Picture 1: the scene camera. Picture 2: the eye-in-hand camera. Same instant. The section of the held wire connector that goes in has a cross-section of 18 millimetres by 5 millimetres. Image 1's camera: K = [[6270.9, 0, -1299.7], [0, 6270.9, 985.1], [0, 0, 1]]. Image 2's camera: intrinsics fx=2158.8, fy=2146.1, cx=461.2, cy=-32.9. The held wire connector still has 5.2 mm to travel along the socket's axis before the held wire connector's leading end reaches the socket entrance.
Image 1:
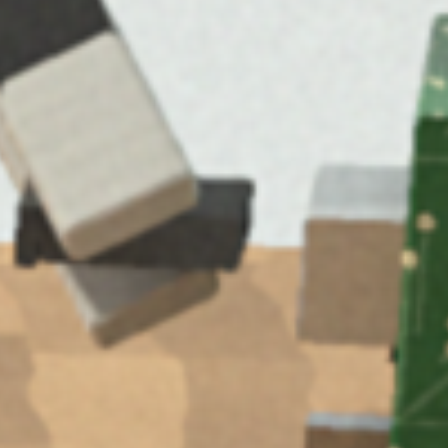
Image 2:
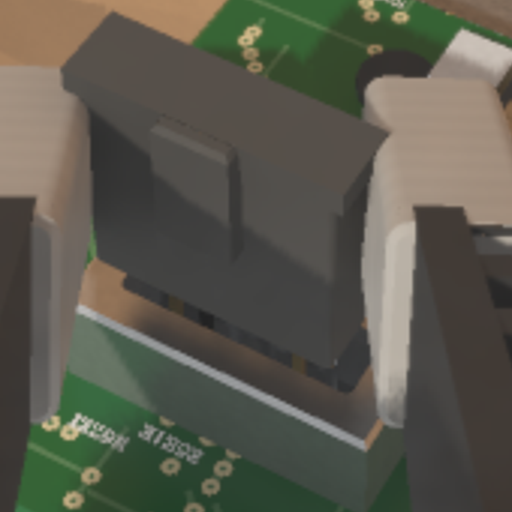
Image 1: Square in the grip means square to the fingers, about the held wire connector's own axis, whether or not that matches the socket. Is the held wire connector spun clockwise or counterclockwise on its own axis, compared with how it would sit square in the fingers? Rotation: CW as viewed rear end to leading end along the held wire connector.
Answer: Clockwise
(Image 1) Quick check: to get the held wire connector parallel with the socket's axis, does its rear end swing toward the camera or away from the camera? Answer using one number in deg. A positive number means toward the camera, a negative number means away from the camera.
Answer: 0
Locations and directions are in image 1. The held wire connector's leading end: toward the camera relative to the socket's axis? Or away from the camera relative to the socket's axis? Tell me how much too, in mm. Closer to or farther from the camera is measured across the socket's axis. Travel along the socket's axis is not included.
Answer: Toward, 1 mm
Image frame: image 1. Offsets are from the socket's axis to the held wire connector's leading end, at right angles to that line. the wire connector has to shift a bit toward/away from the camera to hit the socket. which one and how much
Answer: away, 1 mm
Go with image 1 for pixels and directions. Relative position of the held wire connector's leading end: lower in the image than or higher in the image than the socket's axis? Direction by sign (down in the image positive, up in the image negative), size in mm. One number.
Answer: -2
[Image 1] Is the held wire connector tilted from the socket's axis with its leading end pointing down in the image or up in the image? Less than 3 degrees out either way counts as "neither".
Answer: neither
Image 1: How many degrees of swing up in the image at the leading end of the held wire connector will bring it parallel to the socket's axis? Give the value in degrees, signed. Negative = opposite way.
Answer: 0
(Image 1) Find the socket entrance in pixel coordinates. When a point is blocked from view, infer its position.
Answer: x=306, y=251
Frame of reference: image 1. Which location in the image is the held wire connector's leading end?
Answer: x=247, y=225
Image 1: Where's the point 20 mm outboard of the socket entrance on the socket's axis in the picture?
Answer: x=75, y=240
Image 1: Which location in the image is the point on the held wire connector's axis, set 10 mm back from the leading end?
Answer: x=131, y=219
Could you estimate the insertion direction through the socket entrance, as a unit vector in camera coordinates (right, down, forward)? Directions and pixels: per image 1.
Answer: [0.96, 0.08, -0.27]
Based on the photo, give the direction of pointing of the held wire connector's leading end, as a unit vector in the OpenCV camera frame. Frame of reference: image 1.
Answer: [0.96, 0.08, -0.28]
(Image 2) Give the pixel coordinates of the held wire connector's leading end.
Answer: x=230, y=288
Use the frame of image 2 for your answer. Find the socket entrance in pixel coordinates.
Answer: x=251, y=312
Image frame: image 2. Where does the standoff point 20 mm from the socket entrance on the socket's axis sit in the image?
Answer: x=246, y=124
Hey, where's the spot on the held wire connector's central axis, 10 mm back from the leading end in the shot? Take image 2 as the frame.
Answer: x=226, y=196
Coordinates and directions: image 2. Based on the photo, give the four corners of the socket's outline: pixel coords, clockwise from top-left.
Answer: x=159, y=233, x=387, y=338, x=349, y=396, x=117, y=286
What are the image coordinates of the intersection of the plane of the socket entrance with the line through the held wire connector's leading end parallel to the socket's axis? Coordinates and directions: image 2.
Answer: x=232, y=333
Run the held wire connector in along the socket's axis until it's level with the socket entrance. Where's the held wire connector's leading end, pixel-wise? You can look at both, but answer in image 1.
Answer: x=307, y=227
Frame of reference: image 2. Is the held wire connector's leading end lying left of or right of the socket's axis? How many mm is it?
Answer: Left, 1 mm
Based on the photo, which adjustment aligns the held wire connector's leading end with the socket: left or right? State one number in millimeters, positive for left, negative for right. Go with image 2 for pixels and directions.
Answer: -1
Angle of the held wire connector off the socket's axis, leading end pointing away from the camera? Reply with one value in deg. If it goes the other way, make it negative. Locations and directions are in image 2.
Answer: 0
